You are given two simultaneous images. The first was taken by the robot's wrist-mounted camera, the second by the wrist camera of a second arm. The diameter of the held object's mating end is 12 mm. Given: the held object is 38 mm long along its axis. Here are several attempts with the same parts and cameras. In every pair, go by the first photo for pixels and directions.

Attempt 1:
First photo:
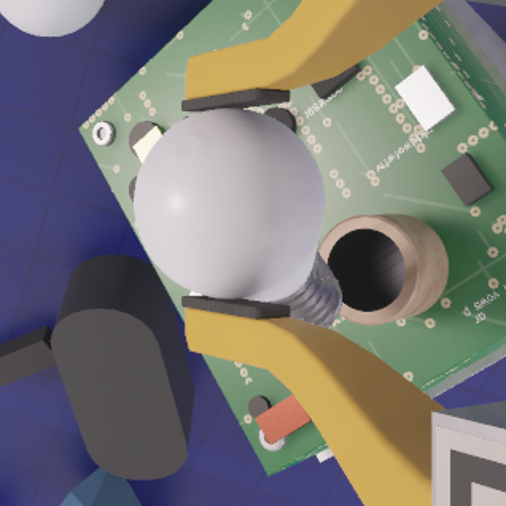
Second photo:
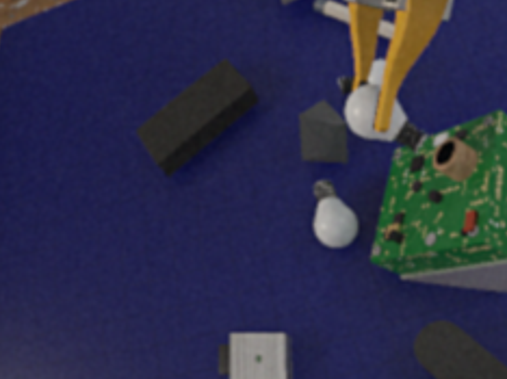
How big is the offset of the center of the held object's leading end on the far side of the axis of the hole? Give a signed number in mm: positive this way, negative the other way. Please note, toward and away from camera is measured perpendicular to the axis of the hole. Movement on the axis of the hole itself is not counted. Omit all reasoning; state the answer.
3.2
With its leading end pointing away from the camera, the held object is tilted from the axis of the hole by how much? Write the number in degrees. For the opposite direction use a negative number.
9
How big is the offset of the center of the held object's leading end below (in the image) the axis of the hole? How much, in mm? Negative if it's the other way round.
3.8

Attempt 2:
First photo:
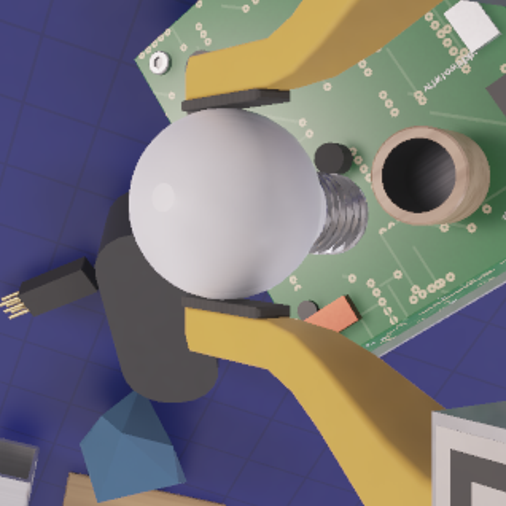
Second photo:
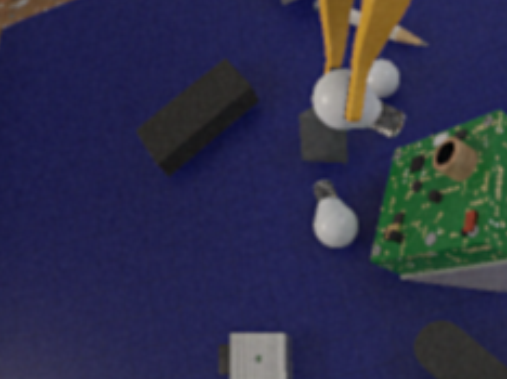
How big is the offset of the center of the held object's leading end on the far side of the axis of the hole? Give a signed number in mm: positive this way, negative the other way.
1.1
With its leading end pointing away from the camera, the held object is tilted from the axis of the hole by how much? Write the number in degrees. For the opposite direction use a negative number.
-7
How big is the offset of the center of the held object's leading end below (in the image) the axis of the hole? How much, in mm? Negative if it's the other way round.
6.5

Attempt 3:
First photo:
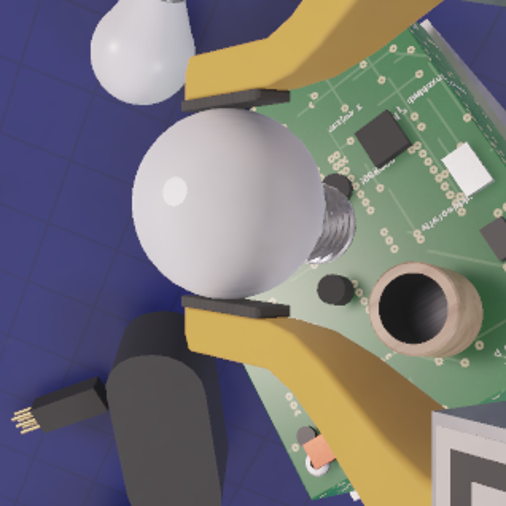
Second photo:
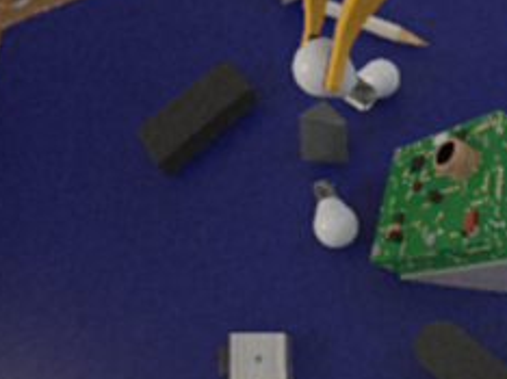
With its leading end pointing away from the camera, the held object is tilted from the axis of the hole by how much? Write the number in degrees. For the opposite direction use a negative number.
0
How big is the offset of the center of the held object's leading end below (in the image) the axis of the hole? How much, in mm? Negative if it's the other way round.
-9.8
